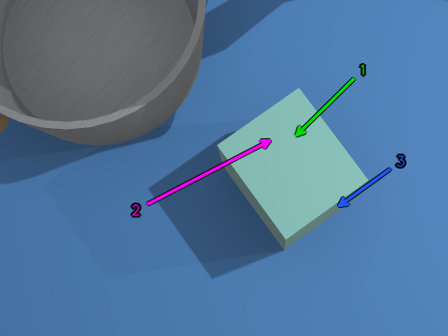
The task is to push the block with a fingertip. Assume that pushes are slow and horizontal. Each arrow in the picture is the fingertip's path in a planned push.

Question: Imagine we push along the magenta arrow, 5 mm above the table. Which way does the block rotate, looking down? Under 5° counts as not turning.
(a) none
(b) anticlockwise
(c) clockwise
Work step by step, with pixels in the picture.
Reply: The push goes from (148, 203) to (269, 140).
In the picture, it goes mostly right.
The center of mass is at (291, 173). Projected to the push's height, it's at (290, 180).
The push's line passes above the center of mass.
Pushing right, above the center of mass, turns it clockwise.
Answer: c
